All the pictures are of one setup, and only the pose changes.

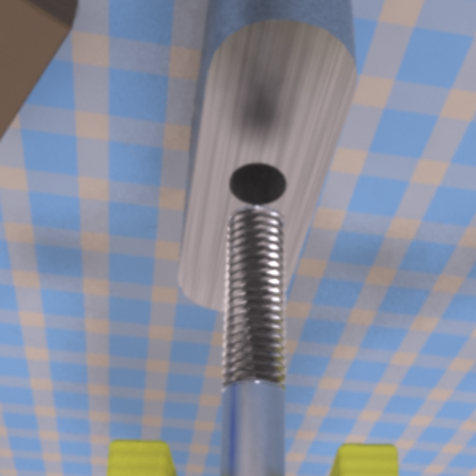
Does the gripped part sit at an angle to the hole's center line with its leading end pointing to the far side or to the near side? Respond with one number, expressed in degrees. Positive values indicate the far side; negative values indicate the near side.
-8
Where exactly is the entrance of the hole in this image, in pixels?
[257, 184]
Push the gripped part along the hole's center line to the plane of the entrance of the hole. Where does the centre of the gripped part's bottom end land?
[258, 167]
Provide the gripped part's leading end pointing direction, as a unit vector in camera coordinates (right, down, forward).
[0.01, -0.92, 0.39]

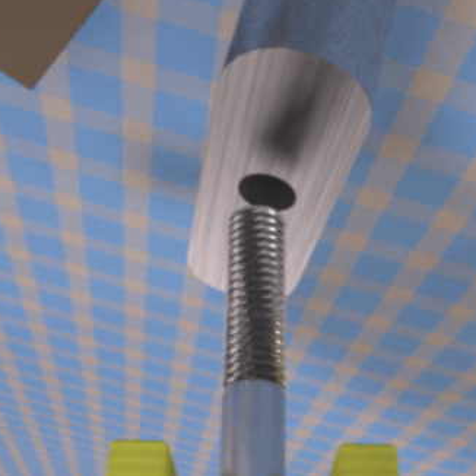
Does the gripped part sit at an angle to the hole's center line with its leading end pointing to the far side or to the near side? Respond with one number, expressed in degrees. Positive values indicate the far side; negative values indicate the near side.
2
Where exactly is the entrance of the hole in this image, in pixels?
[267, 193]
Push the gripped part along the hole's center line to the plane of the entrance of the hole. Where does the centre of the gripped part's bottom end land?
[266, 185]
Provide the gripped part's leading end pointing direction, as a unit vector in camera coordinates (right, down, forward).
[0.01, -0.92, 0.39]
